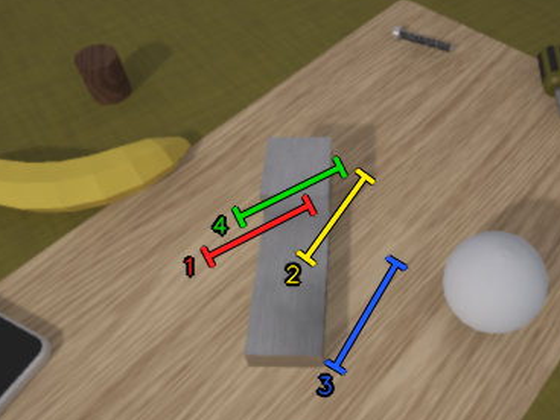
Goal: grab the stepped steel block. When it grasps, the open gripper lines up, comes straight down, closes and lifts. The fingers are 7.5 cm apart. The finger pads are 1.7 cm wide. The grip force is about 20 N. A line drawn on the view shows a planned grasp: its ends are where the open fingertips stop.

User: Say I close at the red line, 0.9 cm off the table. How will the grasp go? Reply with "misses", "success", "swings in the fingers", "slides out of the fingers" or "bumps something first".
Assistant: bumps something first
